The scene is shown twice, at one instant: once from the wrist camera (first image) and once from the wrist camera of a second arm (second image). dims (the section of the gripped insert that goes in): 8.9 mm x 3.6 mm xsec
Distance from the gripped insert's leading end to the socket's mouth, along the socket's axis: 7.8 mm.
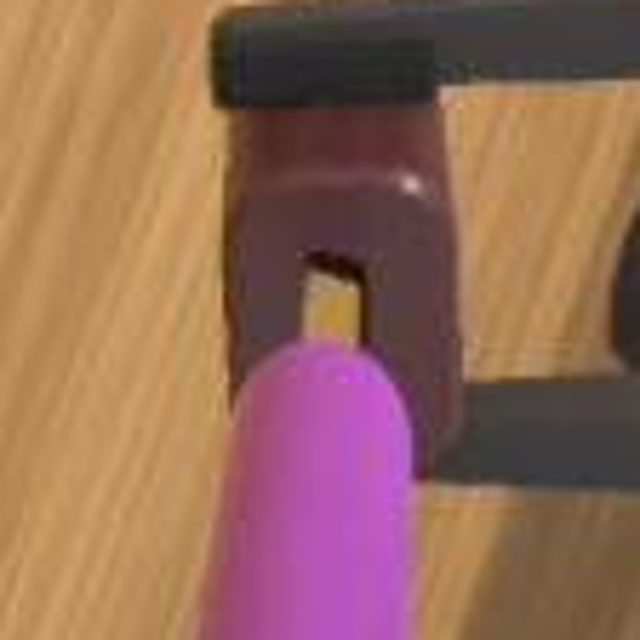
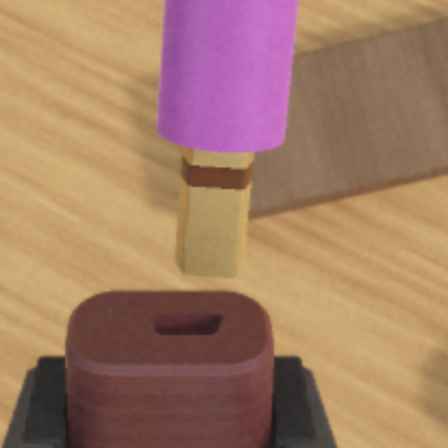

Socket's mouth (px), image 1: [338, 308]
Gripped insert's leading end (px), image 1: [333, 325]
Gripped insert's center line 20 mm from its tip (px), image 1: [318, 457]
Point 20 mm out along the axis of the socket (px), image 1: [343, 449]
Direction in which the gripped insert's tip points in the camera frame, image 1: [0.08, -0.26, 0.96]
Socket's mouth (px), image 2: [186, 324]
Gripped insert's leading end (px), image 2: [208, 270]
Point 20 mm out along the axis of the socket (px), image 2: [187, 186]
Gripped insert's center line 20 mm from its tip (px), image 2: [221, 123]
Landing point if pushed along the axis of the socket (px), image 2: [207, 322]
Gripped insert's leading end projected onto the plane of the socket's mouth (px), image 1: [331, 275]

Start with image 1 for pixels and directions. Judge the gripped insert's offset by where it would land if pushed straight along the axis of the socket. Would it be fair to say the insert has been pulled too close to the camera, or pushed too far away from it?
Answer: pulled

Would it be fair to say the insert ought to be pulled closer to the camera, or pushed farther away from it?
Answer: pushed

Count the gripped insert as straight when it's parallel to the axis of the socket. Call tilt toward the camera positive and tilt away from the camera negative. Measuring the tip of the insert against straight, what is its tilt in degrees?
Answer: -4°

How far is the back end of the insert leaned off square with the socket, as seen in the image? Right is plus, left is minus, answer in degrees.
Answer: -3°

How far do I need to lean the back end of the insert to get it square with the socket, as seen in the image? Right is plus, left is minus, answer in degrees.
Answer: 3°

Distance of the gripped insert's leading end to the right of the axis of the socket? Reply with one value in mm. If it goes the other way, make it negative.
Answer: -0.4

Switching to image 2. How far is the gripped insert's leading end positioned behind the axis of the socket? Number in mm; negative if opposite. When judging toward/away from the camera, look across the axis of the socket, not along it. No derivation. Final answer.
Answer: 0.5
